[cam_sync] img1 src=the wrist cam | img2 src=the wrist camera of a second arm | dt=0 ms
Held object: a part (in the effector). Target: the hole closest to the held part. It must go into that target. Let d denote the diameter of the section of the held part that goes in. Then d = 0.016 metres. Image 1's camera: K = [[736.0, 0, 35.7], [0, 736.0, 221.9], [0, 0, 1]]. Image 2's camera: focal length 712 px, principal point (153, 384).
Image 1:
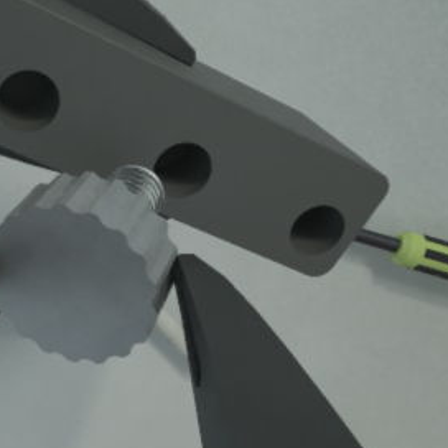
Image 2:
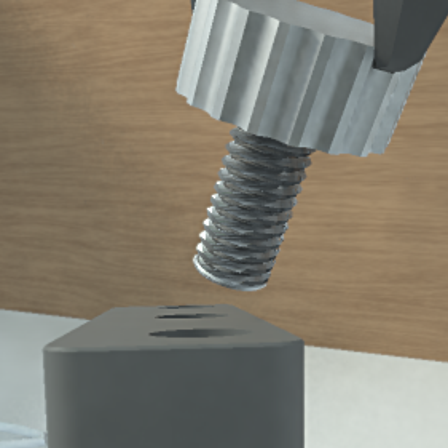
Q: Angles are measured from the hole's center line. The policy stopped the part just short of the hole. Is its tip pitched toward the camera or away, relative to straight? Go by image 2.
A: Its tip is pitched away from the camera.

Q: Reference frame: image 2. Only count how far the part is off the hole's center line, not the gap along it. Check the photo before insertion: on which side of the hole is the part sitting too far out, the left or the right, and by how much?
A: The right, 8 mm

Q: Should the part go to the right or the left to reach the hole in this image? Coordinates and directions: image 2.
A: The left

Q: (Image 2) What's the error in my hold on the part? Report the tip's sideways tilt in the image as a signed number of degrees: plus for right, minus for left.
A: -16°

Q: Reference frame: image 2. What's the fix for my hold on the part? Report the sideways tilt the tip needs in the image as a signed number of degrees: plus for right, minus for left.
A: 16°

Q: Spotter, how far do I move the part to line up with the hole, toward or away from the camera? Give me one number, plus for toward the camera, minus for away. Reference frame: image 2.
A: -12 mm

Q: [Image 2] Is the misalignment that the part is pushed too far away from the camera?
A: No
